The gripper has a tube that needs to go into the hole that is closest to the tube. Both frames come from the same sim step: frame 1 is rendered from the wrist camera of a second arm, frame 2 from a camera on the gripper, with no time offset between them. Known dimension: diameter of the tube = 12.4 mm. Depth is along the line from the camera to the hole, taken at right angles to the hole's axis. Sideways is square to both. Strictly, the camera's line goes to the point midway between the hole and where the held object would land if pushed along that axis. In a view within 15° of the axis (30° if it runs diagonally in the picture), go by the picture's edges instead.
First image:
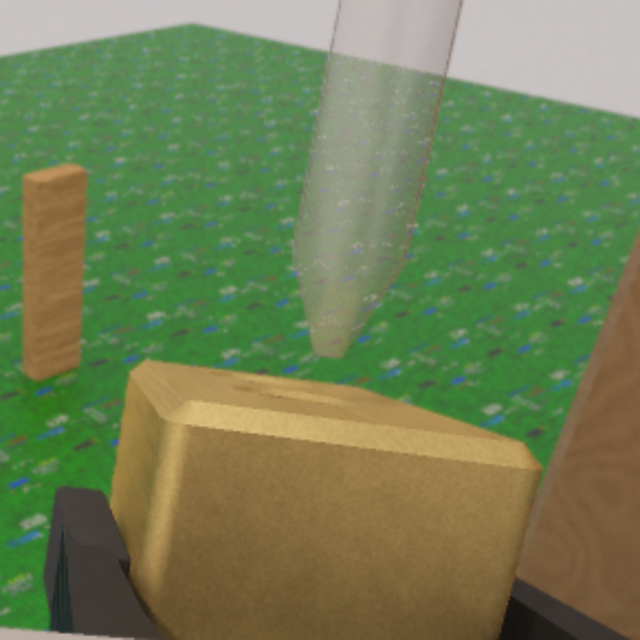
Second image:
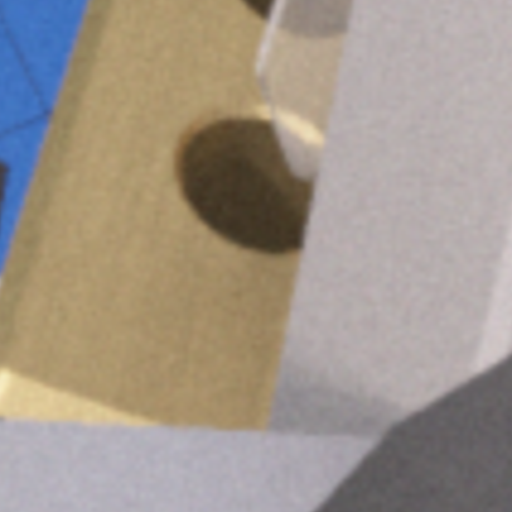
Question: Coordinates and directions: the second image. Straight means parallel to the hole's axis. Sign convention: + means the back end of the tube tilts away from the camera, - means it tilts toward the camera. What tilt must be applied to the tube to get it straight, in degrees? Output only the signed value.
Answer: +4.6
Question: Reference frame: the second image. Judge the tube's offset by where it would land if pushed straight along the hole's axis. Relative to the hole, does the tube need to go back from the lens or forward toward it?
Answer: Back from the lens, 1.1 mm.
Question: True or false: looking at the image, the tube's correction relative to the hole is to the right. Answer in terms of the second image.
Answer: False
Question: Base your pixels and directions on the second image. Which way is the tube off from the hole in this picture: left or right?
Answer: right
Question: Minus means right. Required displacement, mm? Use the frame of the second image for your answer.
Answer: 2.9 mm
